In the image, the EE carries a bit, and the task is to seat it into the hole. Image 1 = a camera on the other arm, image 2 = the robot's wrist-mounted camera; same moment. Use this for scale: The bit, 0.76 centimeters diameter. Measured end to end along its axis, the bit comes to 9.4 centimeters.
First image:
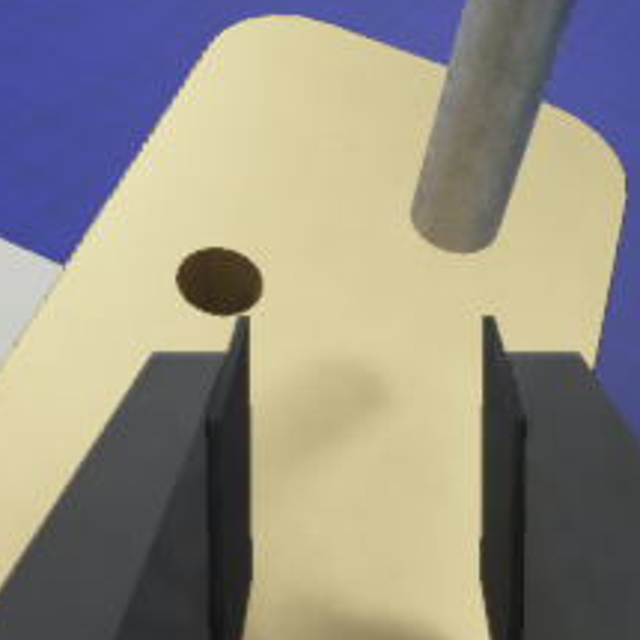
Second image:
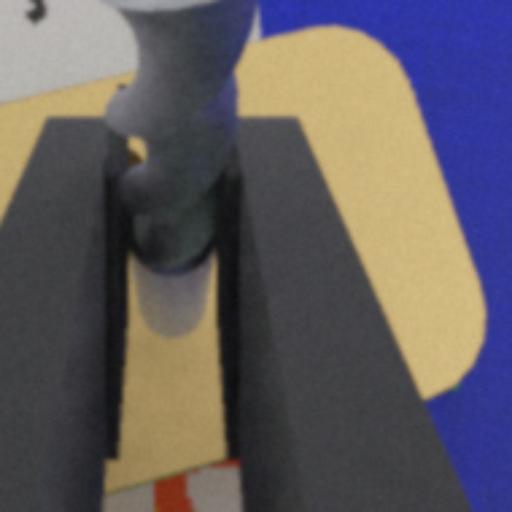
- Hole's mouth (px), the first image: (220,281)
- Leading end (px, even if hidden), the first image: (452,224)
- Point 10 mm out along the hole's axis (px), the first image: (237,206)
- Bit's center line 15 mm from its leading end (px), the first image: (492,93)
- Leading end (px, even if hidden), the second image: (172,303)
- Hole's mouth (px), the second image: (117,176)
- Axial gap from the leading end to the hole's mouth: 15 mm
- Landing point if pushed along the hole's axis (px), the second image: (166,315)
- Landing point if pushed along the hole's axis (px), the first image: (409,336)
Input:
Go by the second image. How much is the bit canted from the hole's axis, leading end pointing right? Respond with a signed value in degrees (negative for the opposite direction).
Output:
3
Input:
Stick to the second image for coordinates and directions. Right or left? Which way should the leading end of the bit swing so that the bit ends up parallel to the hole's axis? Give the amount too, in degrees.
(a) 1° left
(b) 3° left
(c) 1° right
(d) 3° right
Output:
b
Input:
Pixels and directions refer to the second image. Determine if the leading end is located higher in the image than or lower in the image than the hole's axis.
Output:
Lower
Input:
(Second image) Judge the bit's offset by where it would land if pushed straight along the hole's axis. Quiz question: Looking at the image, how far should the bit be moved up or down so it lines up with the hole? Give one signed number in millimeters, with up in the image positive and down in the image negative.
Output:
+17 mm
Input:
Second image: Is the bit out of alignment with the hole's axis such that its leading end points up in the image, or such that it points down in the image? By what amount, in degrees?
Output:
3° down
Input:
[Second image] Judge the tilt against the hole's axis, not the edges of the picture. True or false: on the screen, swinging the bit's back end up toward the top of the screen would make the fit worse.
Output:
True
